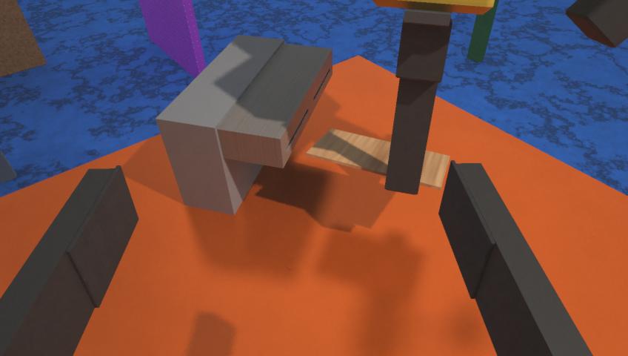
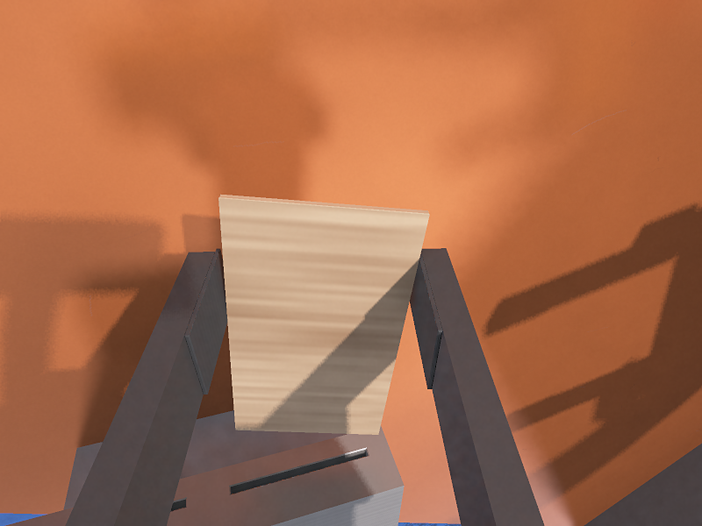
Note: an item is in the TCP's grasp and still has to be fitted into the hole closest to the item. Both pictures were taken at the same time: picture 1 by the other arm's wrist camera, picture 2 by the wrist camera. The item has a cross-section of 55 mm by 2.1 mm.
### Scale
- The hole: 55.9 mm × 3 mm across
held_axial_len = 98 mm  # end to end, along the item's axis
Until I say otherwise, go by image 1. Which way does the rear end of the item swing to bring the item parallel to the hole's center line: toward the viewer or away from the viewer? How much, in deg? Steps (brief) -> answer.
If it were straight, the item would be seen about 77° from end-on
It's seen about 72° from end-on
Its rear end leans 77 - 72 = 5° toward the viewer, so its tip points away from the viewer
Answer: 5° away
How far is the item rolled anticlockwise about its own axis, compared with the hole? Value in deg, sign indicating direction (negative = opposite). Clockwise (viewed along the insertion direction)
-15
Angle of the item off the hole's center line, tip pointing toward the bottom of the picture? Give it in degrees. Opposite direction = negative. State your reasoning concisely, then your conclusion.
Tip at (319, 140)
50 mm back along its center line: (380, 155)
If it were straight, that would be at (382, 150)
The difference has a component of 5.3 px toward the bottom of the picture
At about 1.33 px/mm, that's 5.3 / 1.33 = 4.0 mm
Its rear end leans asin(4.0 / 50) = 5° that way, so its tip points toward the top of the picture
Answer: -5
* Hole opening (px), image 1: (298, 128)
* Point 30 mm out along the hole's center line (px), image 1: (334, 134)
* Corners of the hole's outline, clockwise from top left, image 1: (308, 108), (308, 111), (286, 151), (286, 148)
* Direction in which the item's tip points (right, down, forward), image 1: [-0.93, -0.25, 0.28]
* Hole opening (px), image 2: (301, 470)
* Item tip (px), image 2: (308, 430)
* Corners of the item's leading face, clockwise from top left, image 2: (237, 425), (377, 430), (377, 435), (236, 430)
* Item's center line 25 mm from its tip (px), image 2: (311, 388)
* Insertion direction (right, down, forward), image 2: [0.00, 0.80, 0.60]
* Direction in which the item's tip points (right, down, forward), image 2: [-0.10, 0.82, 0.56]
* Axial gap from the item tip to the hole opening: 18.7 mm
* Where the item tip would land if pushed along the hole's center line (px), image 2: (310, 455)
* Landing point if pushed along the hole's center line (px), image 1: (296, 137)
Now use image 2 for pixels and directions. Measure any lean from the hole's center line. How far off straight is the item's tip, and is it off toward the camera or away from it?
2°, toward the camera
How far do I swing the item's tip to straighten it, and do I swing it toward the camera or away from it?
2°, away from the camera
